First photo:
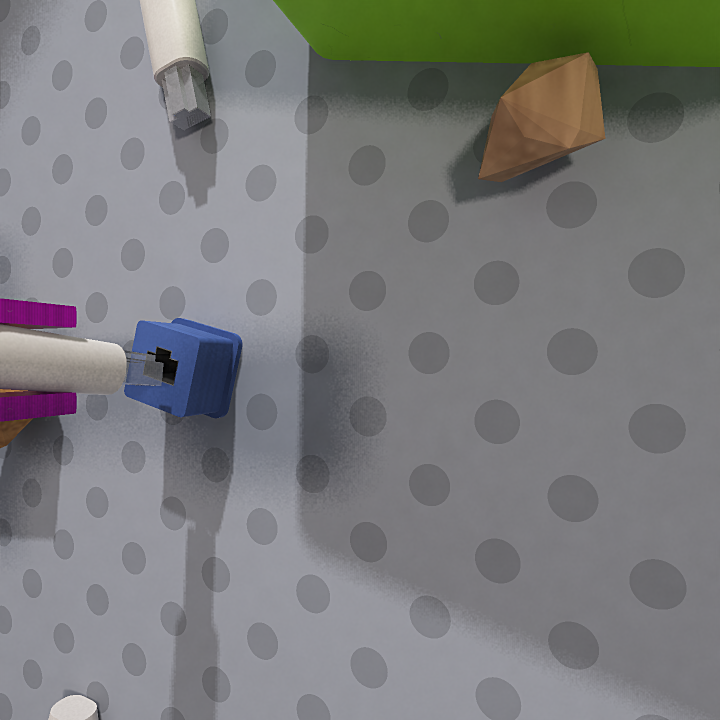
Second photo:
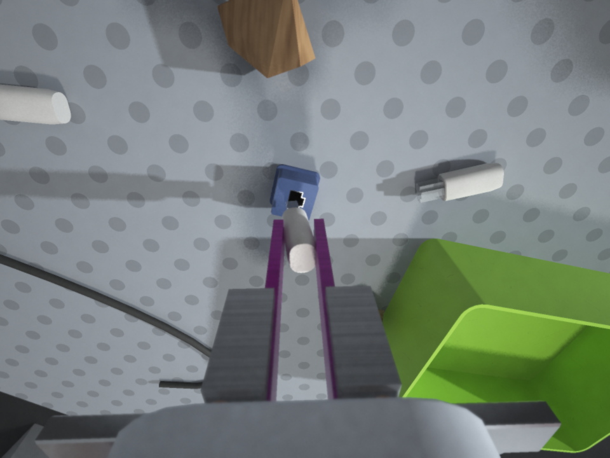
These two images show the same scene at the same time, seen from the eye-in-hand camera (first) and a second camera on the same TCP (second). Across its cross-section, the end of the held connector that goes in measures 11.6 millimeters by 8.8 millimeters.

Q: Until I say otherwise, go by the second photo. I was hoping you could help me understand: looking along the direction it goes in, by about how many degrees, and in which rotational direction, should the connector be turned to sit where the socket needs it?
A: 15° clockwise
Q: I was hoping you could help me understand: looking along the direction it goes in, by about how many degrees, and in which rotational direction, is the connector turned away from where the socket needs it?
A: 15° counterclockwise
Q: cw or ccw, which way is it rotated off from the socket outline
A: ccw
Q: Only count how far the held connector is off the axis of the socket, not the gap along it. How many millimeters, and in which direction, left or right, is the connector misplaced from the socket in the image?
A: 2 mm, left
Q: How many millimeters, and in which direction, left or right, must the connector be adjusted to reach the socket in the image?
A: 2 mm, right
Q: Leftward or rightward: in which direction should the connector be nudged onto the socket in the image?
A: Rightward
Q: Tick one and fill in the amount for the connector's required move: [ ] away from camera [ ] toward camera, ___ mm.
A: Toward camera, 3 mm
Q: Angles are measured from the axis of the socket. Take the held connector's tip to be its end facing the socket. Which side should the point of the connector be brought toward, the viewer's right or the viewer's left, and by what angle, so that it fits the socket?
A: The viewer's right, 7°
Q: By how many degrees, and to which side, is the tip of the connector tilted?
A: 7° to the left
